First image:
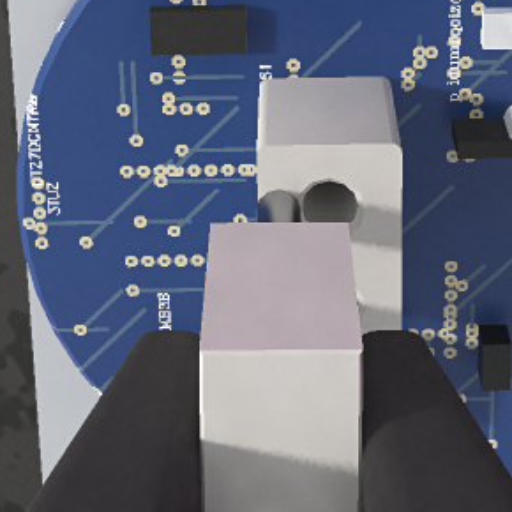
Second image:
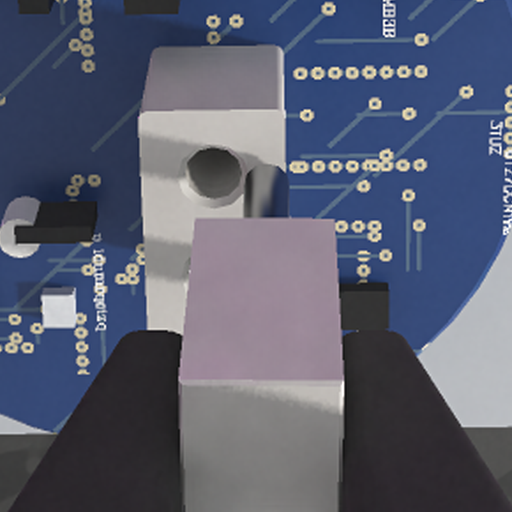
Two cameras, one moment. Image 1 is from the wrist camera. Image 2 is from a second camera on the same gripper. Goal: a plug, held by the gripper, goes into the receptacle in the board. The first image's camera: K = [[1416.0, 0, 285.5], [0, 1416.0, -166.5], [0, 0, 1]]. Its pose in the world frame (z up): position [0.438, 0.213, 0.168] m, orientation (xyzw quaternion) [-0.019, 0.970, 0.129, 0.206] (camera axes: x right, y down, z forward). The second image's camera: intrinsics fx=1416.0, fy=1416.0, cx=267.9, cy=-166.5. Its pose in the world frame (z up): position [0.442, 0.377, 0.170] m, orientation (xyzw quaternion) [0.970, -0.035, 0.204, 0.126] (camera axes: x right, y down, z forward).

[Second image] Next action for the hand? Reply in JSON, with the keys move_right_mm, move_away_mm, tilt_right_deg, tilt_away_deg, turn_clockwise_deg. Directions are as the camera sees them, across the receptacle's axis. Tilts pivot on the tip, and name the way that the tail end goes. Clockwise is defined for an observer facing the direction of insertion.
{"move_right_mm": -5.6, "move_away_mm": 0.0, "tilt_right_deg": 0, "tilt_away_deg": -4, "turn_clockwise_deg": -1}
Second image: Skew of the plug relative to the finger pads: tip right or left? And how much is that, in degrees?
1° right
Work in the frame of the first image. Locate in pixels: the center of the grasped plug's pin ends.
[278, 262]
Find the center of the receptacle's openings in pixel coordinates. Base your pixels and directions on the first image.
[330, 260]
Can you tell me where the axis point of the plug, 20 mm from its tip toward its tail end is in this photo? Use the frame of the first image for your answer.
[279, 367]
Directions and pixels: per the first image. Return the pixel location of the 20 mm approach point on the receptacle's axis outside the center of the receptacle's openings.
[336, 376]
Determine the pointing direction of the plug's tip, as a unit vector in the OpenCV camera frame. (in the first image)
[-0.01, -0.19, 0.98]
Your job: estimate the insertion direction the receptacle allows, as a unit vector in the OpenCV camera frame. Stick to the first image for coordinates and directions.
[0.00, -0.26, 0.97]
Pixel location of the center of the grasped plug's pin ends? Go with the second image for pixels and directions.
[266, 232]
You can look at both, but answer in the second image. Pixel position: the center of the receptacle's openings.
[214, 227]
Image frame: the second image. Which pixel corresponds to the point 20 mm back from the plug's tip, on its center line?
[264, 358]
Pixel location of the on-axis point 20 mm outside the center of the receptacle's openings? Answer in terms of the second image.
[206, 340]
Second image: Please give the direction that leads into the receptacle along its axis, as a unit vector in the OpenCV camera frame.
[0.00, -0.26, 0.97]
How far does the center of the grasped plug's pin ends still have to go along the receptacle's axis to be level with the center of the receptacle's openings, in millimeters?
0.7 mm
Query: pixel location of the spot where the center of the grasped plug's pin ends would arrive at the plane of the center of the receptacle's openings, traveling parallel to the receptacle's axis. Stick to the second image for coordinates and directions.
[267, 228]
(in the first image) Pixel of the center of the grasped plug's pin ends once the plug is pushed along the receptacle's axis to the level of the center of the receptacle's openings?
[278, 258]
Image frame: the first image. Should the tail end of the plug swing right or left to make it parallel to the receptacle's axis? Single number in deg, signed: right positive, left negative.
-1
